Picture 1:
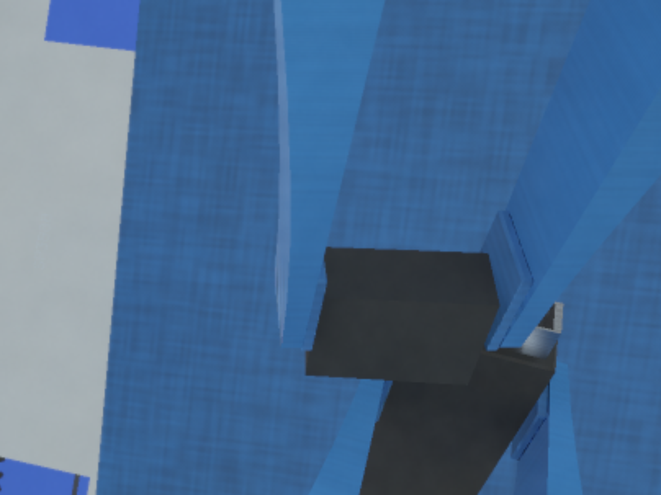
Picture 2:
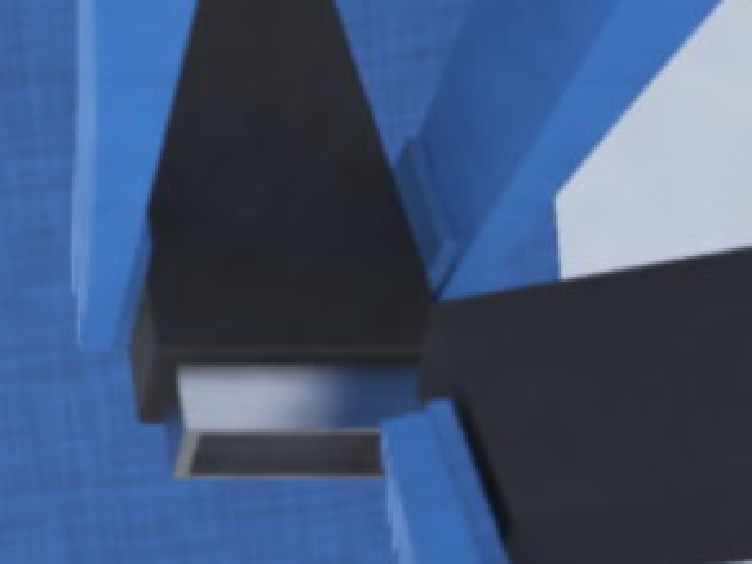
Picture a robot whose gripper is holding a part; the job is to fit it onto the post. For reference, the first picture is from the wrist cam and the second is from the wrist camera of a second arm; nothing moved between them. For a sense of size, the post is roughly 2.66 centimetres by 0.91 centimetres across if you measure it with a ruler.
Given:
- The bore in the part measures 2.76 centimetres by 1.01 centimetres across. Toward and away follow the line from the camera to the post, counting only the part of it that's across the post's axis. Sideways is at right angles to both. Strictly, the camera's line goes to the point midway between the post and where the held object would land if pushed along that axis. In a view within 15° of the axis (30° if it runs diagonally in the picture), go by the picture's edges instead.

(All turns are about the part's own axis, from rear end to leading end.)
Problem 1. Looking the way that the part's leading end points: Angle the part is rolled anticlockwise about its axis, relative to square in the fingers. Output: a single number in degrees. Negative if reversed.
-6
